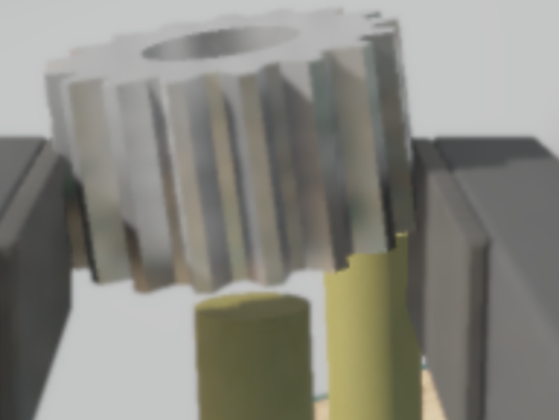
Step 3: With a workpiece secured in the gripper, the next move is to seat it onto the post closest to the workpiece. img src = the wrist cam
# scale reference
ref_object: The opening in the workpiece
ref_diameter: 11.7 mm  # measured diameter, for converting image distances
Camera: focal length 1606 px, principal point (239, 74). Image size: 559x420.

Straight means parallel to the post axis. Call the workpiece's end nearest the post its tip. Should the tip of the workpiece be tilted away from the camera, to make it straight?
No
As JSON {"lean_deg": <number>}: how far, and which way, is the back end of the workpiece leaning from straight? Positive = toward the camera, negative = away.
{"lean_deg": 6}
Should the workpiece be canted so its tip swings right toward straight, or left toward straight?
Left
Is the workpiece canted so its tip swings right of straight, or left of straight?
Right
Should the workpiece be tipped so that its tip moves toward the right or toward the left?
Its tip should move toward the left.
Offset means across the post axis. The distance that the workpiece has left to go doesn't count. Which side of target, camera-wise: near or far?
Near.
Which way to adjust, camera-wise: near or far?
Far.
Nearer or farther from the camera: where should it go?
farther
